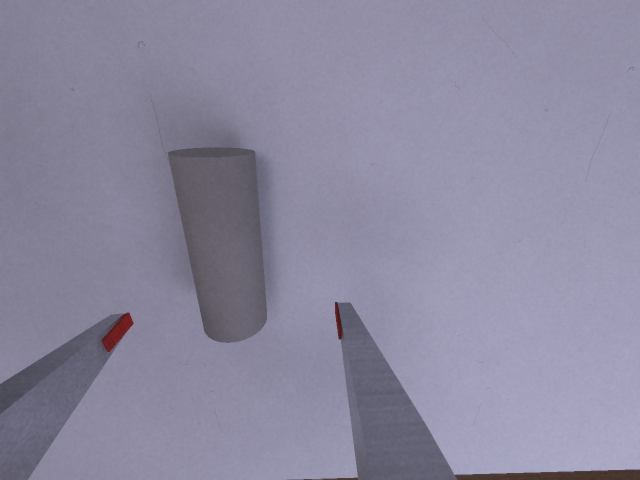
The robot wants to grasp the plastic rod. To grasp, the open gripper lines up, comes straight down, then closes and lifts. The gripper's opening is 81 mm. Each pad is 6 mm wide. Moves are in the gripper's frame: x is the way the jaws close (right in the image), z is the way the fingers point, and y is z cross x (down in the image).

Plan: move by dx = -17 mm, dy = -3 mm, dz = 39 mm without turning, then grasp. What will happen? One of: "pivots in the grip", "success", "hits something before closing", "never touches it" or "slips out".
slips out
